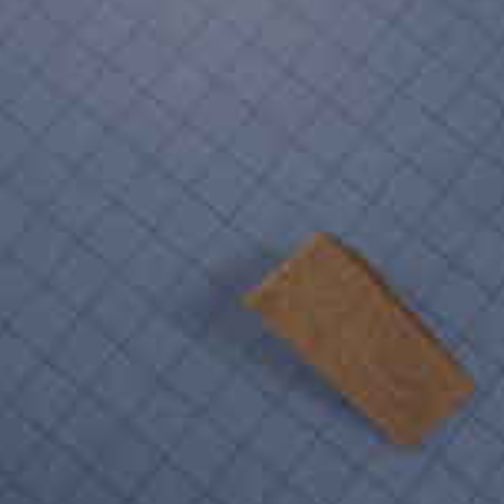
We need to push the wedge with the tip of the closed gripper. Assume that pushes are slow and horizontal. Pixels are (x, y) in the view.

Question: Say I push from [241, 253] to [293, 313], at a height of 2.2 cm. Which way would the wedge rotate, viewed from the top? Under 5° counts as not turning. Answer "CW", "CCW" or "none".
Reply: CCW
